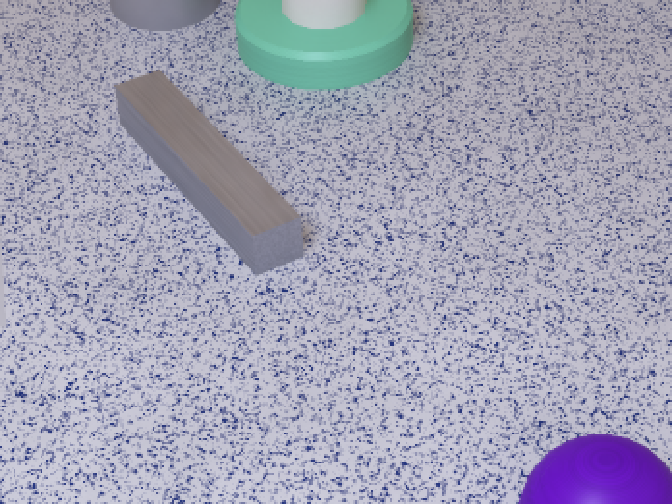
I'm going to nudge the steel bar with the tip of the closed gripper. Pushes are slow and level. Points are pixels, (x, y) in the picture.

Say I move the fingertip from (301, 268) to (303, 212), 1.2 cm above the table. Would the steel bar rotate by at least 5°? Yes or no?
Yes
